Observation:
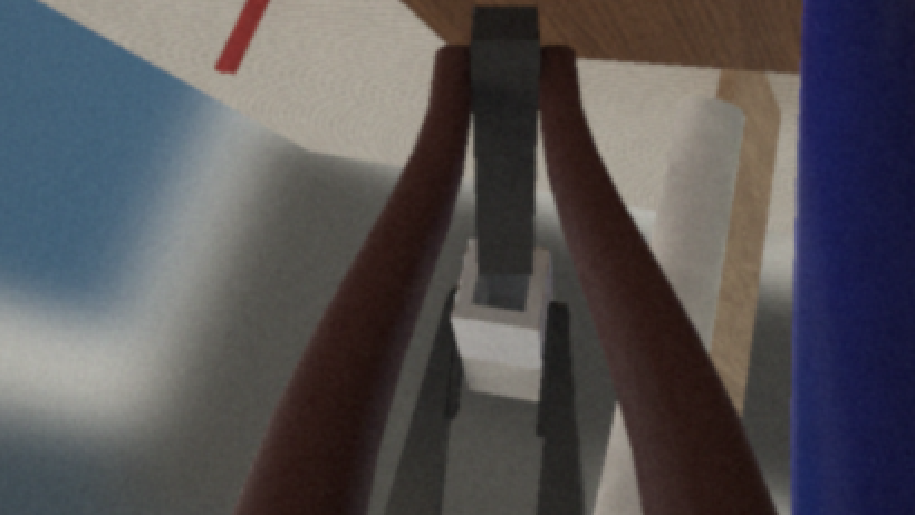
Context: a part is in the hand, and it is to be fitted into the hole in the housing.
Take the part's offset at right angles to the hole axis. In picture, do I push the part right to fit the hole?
No

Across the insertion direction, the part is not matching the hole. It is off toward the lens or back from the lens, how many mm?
Back from the lens, 1.6 mm.

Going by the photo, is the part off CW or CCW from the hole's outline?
It's off 11° CCW.

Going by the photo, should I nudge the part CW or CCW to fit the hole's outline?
Nudge it 11° CW.

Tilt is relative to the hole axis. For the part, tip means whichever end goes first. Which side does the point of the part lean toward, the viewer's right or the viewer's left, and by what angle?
The viewer's left, 5°

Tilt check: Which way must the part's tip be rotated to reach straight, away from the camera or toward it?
The tip must be rotated 11° away from the camera.
